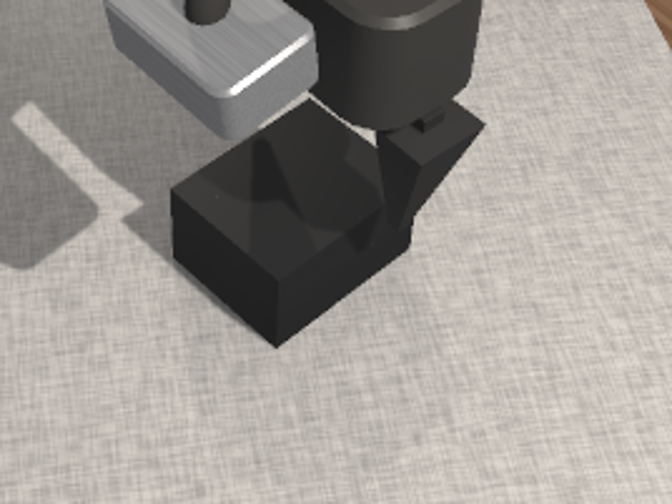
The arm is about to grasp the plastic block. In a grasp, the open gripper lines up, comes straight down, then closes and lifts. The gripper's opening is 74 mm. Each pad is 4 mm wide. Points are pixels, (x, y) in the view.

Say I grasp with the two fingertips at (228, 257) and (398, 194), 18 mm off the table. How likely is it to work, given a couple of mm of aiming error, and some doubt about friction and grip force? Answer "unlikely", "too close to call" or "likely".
unlikely
